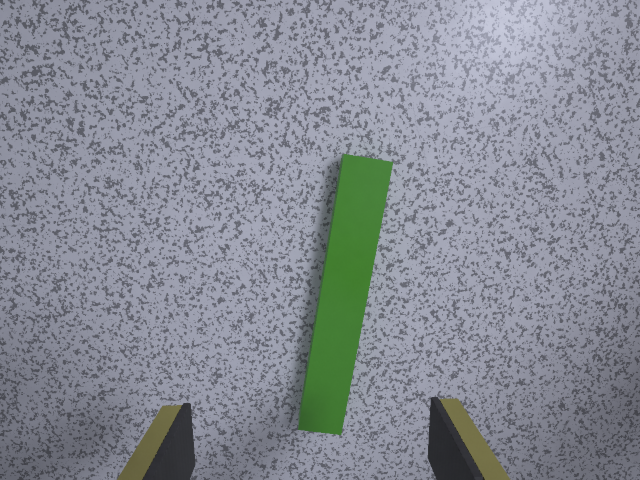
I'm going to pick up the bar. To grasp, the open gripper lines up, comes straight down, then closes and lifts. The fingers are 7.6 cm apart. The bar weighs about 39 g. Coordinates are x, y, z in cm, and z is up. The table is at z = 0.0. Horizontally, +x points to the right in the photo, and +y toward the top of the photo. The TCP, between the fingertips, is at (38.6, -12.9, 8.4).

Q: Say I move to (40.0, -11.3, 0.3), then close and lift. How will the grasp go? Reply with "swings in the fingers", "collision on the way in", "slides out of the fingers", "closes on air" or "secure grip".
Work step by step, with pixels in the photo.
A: Open fingertips: (265, 299) and (409, 297)
Their height above the table: 0.3 cm
Way in: clear.
The fingers overlap it by 1.0 cm from their tips.
Width at the pads: 2.6 cm
Once gripped, the pads press on it head-on.
Weight: about 39 g
Center of mass: (341, 300), 0.1 cm horizontally from the middle of where it's gripped
The pads can hold that.
Answer: secure grip

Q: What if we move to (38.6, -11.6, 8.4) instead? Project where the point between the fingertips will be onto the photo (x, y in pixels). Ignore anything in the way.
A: (312, 393)

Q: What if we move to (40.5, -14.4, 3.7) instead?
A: (353, 389)

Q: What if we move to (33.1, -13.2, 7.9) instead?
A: (147, 431)

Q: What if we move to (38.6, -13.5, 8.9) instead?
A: (312, 457)
